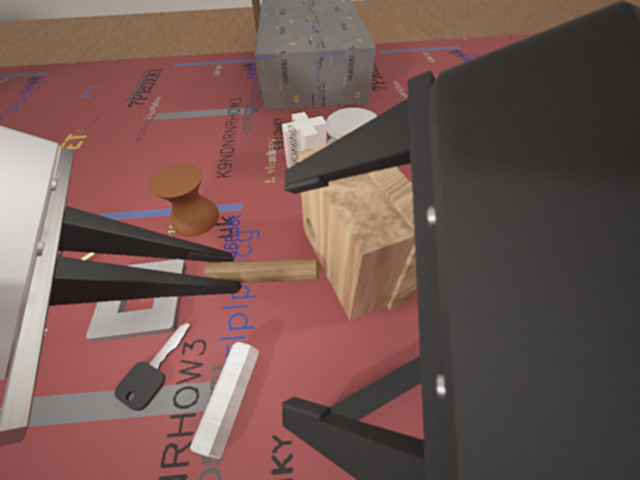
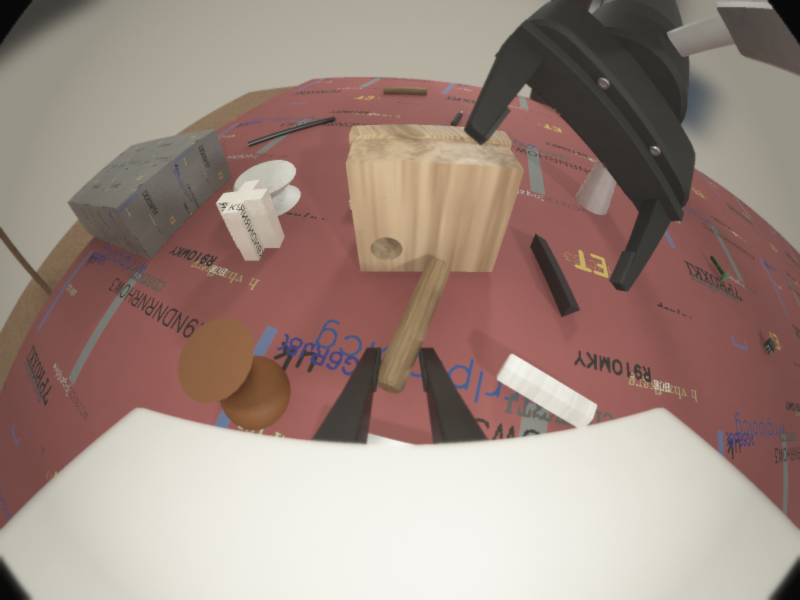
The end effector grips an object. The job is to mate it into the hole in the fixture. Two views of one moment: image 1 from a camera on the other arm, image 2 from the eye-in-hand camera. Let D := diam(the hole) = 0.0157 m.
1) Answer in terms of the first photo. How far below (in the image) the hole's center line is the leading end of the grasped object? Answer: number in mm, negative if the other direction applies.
24
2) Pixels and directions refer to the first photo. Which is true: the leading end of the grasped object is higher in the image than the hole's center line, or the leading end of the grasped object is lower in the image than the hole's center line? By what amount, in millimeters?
Lower, 24 mm
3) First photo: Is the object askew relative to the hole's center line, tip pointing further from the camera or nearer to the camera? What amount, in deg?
Nearer, 13 deg
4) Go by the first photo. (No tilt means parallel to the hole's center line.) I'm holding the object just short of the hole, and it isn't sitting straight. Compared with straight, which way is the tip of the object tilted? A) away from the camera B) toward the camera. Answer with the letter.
B
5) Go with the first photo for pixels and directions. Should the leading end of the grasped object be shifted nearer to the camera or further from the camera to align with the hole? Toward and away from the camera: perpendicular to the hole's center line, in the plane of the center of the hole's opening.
Further
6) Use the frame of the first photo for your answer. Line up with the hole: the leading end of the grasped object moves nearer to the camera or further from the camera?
Further
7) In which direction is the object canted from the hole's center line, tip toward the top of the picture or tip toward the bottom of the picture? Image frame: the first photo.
Down
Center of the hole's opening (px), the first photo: (310, 229)
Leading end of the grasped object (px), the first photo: (318, 270)
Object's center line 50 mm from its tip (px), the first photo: (233, 272)
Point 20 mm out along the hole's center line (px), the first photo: (280, 239)
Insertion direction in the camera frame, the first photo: [0.93, -0.31, 0.20]
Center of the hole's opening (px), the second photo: (386, 249)
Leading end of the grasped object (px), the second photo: (439, 265)
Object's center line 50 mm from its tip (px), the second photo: (402, 352)
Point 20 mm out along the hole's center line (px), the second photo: (385, 280)
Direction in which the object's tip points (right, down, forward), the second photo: [0.37, -0.76, 0.54]
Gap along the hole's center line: 6 mm
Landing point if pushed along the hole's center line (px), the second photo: (438, 257)
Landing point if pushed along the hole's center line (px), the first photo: (327, 266)
